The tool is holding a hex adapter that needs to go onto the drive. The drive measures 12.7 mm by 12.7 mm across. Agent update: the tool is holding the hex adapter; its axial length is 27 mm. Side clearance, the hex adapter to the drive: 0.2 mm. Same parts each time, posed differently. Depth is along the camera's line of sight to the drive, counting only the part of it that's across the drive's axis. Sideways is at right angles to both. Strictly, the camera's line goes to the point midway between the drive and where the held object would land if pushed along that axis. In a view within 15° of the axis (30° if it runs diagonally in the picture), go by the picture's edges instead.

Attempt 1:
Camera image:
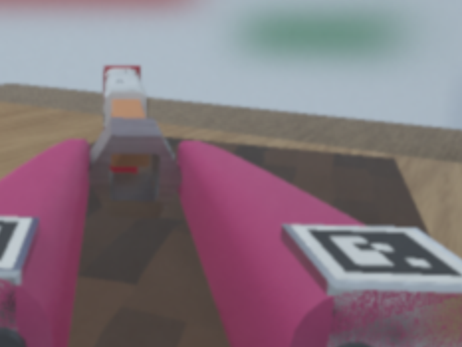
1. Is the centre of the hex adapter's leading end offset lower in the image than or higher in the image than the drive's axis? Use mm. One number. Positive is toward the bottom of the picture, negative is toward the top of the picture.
0
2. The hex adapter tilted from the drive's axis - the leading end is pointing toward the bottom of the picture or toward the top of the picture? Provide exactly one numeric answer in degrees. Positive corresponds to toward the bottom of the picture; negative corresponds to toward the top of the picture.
0
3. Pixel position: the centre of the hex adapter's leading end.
[131, 153]

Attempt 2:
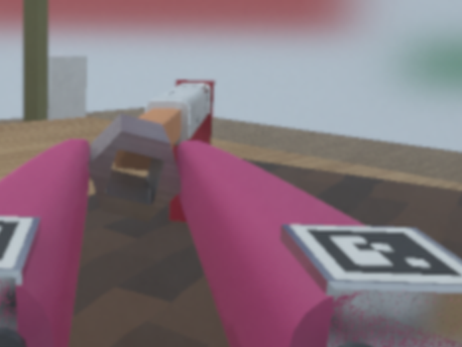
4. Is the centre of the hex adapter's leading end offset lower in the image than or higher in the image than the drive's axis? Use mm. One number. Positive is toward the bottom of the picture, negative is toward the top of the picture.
0
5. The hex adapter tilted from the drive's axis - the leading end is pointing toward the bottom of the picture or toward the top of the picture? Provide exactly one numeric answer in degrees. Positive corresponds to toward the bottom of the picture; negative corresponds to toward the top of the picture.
-3
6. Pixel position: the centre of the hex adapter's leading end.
[131, 152]

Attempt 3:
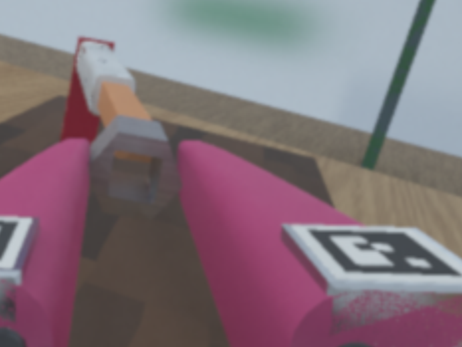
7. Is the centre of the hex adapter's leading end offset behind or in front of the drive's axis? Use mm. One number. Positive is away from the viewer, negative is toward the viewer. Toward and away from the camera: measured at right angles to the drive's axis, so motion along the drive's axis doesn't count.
-2
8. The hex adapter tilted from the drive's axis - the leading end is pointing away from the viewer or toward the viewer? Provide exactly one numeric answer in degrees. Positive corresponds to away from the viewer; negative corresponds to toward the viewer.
+8
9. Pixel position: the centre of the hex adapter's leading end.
[131, 152]

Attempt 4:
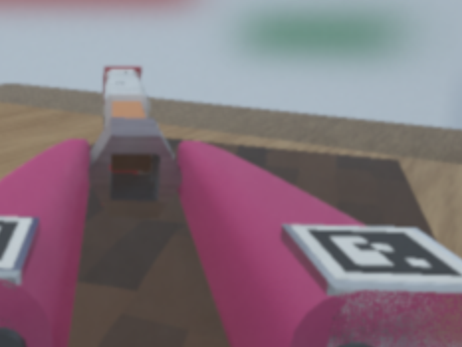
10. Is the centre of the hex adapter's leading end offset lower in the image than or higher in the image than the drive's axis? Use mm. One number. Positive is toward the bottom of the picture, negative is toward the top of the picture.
0
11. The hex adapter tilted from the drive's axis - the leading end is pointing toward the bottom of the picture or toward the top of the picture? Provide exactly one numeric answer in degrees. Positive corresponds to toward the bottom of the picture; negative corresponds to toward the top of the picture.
0
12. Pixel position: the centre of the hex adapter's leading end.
[131, 152]

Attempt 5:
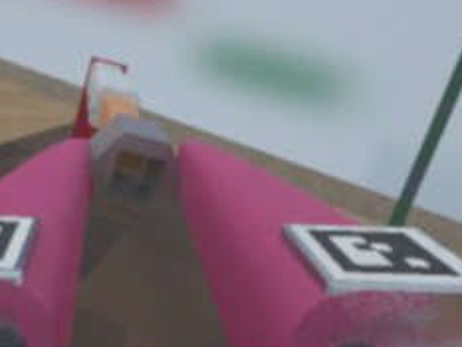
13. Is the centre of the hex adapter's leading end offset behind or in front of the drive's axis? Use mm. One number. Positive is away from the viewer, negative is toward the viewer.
0
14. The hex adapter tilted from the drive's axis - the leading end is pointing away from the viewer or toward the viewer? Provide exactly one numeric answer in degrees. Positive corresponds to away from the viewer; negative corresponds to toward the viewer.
0
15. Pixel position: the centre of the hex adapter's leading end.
[127, 152]

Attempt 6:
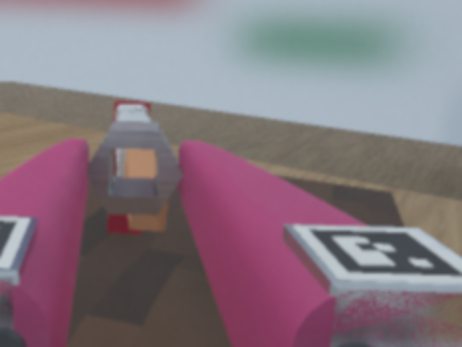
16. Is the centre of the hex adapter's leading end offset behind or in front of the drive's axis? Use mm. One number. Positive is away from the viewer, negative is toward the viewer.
-23
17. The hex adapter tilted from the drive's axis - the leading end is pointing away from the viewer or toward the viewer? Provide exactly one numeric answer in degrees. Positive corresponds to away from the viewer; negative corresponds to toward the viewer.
+6
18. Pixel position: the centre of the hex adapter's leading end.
[134, 157]
